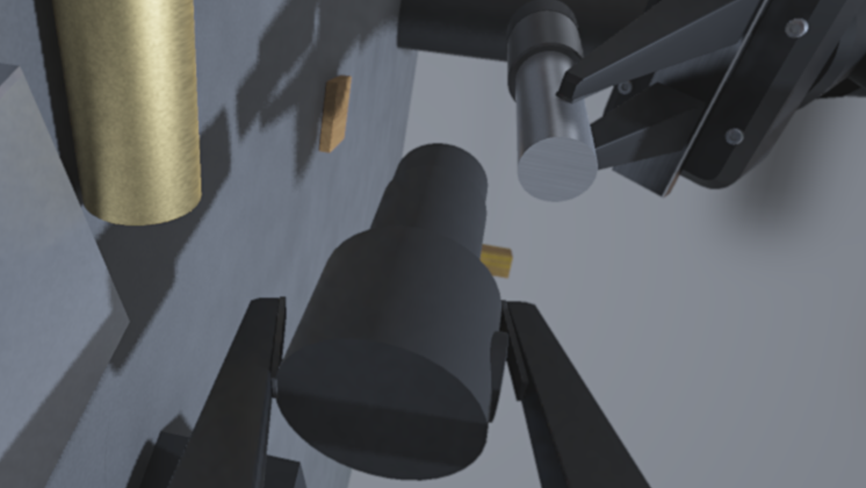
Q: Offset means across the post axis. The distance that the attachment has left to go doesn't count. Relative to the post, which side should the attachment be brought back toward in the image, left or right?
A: Right
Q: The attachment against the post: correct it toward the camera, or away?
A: toward the camera
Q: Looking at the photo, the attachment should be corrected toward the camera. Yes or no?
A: Yes
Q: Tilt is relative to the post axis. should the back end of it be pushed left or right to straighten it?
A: right
